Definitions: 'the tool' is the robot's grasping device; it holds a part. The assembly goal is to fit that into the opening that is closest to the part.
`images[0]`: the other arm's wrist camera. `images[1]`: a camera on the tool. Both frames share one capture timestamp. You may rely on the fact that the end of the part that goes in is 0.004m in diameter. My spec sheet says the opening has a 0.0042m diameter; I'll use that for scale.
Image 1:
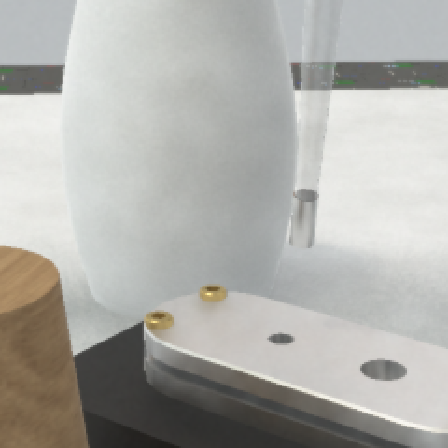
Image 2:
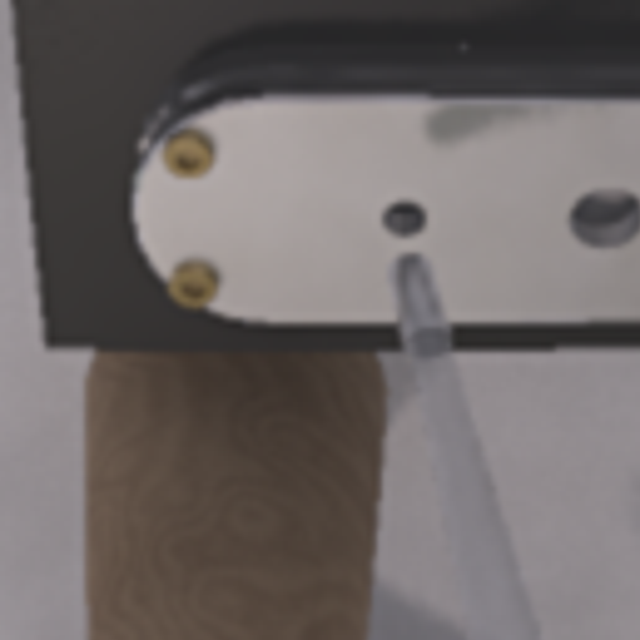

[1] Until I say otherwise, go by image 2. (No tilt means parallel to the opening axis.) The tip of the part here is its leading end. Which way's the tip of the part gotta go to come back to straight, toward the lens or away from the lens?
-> Away
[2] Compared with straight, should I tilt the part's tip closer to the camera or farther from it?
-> Farther from the camera.
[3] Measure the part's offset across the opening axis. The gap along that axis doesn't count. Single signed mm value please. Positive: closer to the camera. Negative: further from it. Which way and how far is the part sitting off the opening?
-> 5.7
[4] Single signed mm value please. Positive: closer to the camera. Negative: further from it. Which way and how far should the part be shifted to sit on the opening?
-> -5.7
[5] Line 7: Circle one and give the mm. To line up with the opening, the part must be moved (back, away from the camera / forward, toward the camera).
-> Back, away from the camera, 5.7 mm
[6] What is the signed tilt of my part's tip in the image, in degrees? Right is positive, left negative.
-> -8°
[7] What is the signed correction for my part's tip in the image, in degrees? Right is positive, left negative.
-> 8°
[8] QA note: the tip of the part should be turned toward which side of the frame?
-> Right
